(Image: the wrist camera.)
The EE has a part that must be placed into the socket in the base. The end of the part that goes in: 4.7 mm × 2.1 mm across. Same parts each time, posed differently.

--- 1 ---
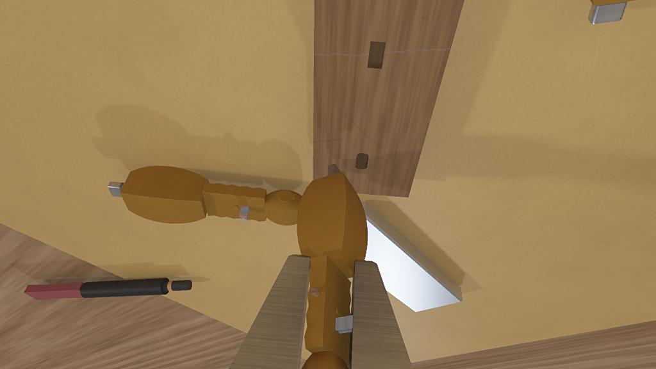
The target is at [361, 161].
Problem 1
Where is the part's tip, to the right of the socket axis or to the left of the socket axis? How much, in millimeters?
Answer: 6 mm left

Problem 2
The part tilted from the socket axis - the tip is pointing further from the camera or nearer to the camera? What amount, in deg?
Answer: 1° further
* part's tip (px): [335, 170]
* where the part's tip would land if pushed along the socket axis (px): [336, 164]

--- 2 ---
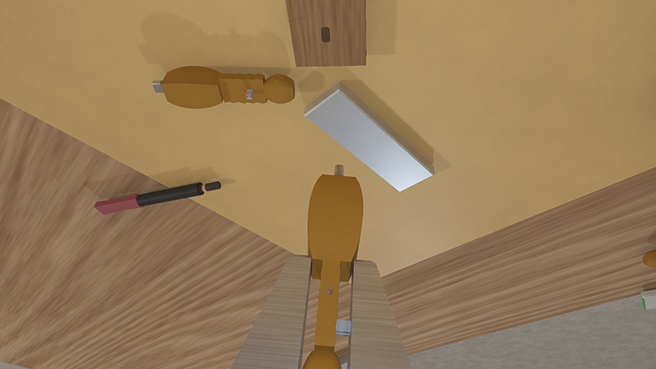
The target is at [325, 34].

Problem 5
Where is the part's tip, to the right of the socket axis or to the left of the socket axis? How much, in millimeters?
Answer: 8 mm right

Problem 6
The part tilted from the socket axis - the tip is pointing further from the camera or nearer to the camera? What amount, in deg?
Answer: 1° further
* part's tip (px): [339, 171]
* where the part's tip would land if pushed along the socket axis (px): [350, 35]

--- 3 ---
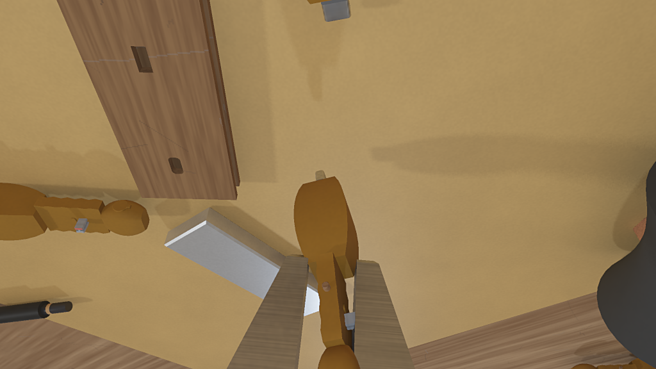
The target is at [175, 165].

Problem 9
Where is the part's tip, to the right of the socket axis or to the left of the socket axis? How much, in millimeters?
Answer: 33 mm right

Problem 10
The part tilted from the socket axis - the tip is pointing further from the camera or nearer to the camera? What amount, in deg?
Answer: 4° further
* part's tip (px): [321, 177]
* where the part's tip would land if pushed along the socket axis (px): [321, 170]

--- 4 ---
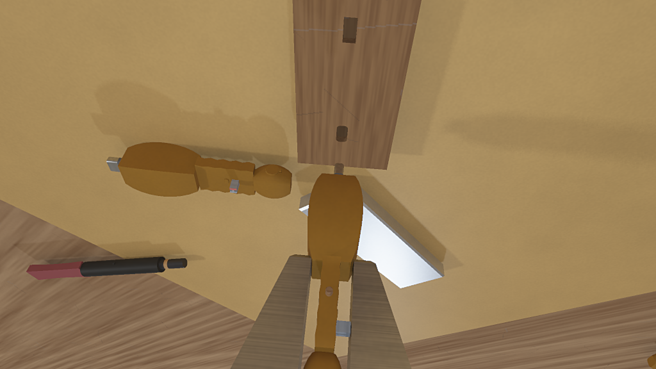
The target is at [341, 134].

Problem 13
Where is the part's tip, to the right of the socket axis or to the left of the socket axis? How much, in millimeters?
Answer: 0 mm

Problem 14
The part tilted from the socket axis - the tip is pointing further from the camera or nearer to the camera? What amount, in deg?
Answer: 0°
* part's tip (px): [339, 169]
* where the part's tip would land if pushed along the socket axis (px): [341, 134]

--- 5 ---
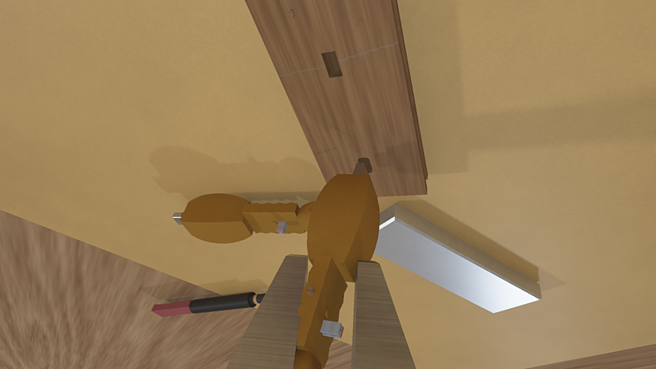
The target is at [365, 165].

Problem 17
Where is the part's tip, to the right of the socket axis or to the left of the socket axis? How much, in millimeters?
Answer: 1 mm left

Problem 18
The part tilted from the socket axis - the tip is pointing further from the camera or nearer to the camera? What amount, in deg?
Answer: 2° nearer
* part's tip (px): [362, 169]
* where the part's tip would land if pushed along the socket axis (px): [363, 161]

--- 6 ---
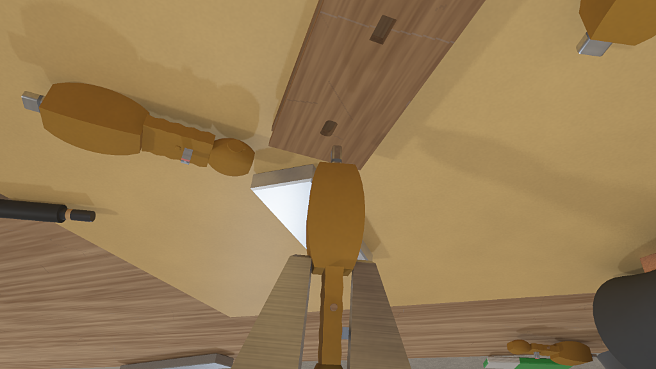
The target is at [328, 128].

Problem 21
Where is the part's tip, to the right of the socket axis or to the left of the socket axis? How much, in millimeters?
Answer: 2 mm right

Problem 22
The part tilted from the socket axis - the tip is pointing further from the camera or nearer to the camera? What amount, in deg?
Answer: 12° nearer
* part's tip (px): [336, 150]
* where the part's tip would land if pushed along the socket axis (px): [337, 126]

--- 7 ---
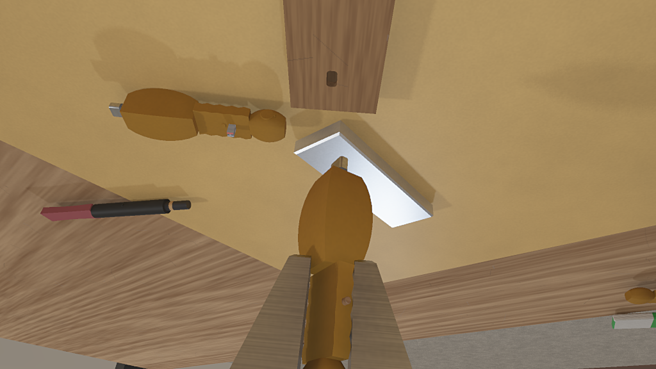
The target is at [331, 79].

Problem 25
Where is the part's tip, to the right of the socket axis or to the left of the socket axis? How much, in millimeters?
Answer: 4 mm right

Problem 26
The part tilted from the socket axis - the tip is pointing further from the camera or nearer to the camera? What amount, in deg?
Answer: 0°
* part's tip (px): [339, 161]
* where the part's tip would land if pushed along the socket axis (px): [346, 79]

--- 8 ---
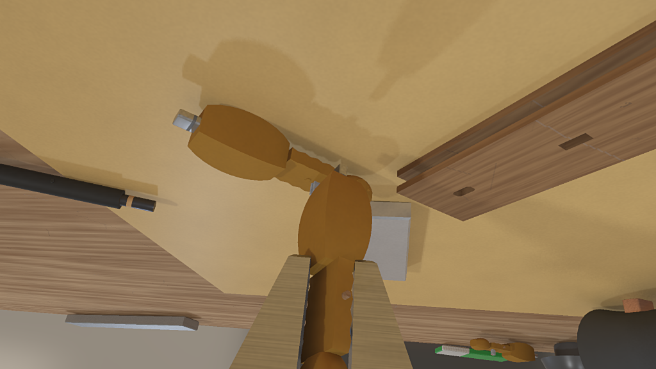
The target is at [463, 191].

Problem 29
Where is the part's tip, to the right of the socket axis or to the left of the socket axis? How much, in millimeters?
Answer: 29 mm left

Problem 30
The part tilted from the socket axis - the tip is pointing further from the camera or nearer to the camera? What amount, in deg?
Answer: 11° further
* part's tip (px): [339, 169]
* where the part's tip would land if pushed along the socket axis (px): [339, 162]
